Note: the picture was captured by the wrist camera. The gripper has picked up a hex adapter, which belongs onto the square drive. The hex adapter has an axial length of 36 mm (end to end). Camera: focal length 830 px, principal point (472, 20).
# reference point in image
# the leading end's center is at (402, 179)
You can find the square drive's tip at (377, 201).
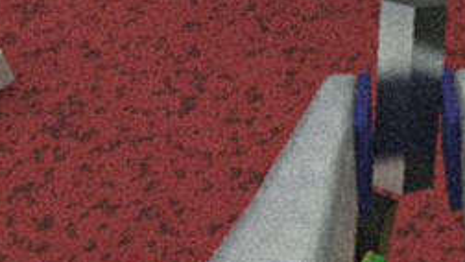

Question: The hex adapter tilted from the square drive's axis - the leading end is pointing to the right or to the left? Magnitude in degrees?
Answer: right, 6°
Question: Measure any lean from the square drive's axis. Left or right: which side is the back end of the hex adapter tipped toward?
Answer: Left
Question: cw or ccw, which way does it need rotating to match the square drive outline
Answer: ccw
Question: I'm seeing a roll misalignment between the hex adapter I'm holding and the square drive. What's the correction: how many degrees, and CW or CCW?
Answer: 33° CCW
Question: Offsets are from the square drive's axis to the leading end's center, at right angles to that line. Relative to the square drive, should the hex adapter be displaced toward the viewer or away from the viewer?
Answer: Away from the viewer
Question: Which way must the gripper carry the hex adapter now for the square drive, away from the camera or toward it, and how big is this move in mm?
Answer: Away from the camera, 2.2 mm.
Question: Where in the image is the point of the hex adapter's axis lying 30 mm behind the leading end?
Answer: (412, 28)
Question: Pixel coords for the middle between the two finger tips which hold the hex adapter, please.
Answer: (406, 109)
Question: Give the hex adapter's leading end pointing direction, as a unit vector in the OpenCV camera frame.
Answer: [-0.08, 0.95, 0.29]
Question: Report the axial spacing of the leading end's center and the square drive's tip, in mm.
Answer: 6.6 mm
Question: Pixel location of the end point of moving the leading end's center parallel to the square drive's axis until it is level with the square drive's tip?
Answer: (396, 210)
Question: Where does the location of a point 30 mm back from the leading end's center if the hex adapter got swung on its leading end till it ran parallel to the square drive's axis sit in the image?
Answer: (430, 29)
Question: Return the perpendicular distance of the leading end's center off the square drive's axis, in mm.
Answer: 4.5 mm
